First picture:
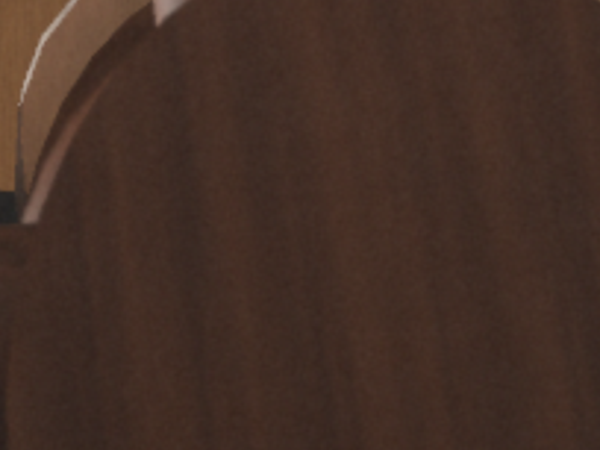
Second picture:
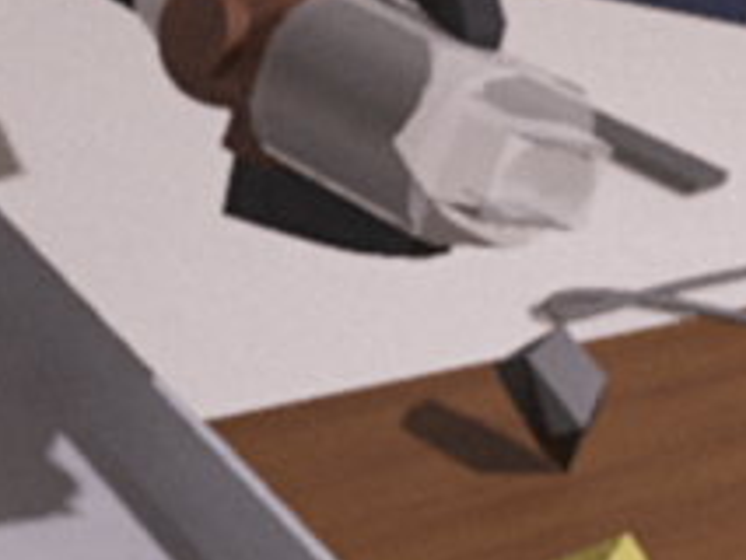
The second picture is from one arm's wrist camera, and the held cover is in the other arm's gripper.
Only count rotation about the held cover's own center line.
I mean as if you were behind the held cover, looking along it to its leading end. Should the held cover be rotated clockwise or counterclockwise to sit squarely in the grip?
clockwise

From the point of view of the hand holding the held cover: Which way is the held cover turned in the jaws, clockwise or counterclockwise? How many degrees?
counterclockwise, 9°

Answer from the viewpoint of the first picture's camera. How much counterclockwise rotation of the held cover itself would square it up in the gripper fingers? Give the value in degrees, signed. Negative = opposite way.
-9
